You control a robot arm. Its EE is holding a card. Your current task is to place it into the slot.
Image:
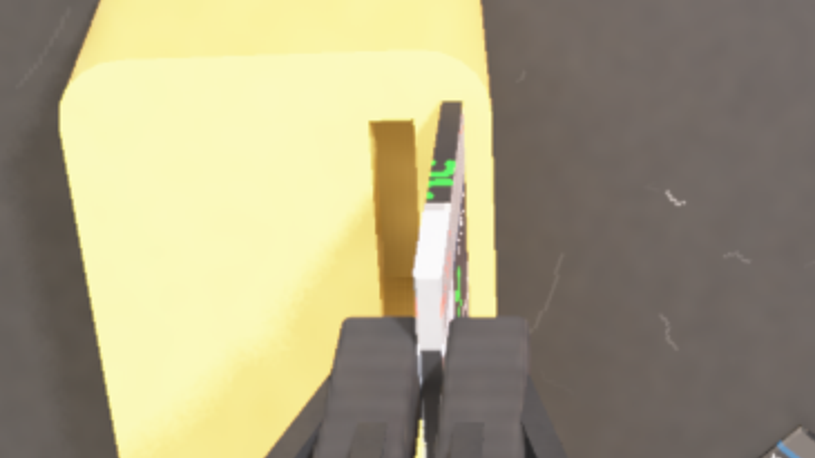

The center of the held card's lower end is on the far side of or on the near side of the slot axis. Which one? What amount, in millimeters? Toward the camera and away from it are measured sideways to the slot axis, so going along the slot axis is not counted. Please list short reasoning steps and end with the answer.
Leading end at [456, 212], slot at [398, 237]
Gap along the axis ≈ 0.8 mm
Pushed straight in, it lands at [456, 208]
Its miss has a component of 28.1 px to the near side
Scale that way ≈ 8.69 px/mm
Offset = 28.1 / 8.69 = 3.2 mm
=> Near side, 3.2 mm
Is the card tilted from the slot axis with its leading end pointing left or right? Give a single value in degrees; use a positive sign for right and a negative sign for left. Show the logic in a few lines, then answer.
Leading end at [456, 212]
30 mm back along its center line: [435, 390]
If it were straight, that would be at [466, 403]
The difference has a component of 30.8 px left
At about 12.33 px/mm, that's 30.8 / 12.33 = 2.5 mm
Its tail end leans asin(2.5 / 30) = 5° that way, so its leading end points right
=> 5
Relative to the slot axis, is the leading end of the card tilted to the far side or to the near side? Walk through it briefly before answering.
Leading end at [456, 212]
30 mm back along its center line: [435, 390]
If it were straight, that would be at [466, 403]
The difference has a component of 13.0 px to the near side
At about 9.79 px/mm, that's 13.0 / 9.79 = 1.3 mm
Its tail end leans asin(1.3 / 30) = 2° that way, so its leading end points to the far side
=> Far side
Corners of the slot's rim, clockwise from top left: [367, 120], [414, 118], [426, 345], [383, 347]
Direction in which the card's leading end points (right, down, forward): [0.00, -0.48, 0.87]
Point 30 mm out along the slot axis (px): [396, 431]
